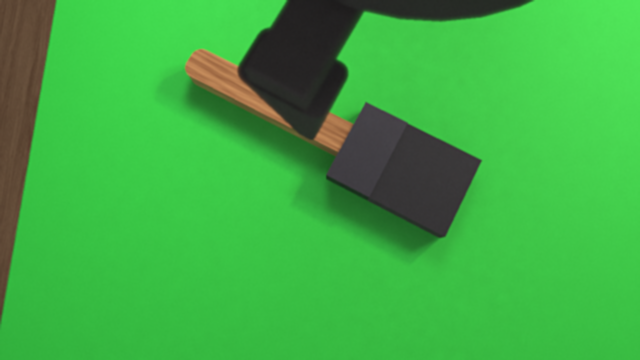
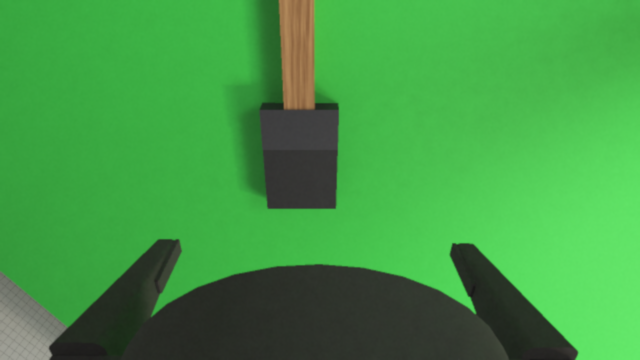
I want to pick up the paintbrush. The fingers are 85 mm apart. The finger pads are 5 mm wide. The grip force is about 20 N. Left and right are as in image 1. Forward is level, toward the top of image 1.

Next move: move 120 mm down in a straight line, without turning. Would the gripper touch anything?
No.
